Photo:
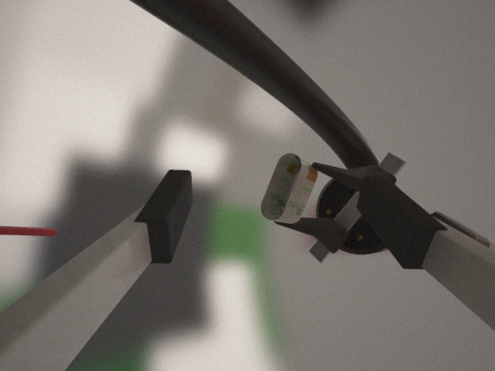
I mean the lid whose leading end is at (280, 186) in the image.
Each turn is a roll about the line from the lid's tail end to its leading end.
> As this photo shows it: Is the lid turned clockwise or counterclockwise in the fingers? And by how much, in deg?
counterclockwise, 17°

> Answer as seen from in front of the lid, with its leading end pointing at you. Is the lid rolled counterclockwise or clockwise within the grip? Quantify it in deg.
counterclockwise, 17°

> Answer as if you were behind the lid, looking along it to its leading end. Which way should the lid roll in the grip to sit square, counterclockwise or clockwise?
counterclockwise

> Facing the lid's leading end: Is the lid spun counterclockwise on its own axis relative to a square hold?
yes
